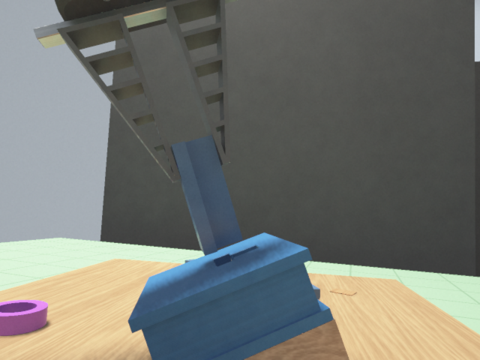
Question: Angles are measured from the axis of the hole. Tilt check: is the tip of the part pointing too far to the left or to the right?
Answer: left
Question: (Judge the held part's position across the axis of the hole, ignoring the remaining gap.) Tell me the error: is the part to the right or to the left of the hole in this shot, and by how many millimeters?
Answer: To the left, 5.8 millimeters
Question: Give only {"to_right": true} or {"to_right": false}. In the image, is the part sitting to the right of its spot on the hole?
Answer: {"to_right": false}
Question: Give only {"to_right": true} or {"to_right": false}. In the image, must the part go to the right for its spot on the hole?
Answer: {"to_right": true}
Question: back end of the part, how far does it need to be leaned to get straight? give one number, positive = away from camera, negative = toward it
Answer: +4°
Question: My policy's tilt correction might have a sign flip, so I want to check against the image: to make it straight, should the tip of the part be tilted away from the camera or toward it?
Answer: The tip should be tilted toward the camera.
